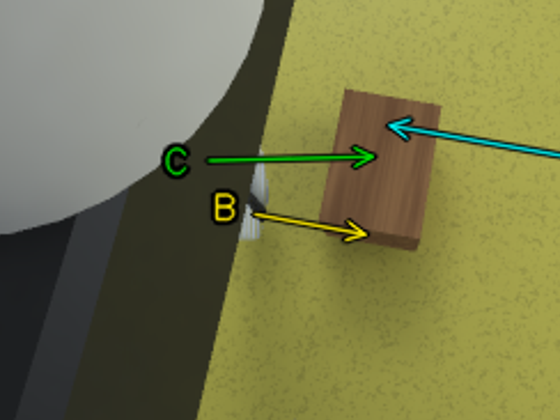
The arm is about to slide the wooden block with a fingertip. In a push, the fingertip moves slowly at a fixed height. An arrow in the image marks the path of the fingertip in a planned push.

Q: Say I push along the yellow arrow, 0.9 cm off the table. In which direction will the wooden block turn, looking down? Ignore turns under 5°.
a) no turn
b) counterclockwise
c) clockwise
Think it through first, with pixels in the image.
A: The push goes from (254, 214) to (364, 234).
In the image, it goes mostly right.
The center of mass is at (381, 173).
The push's line passes below the center of mass.
Pushing right, below the center of mass, turns it counterclockwise.
Answer: b
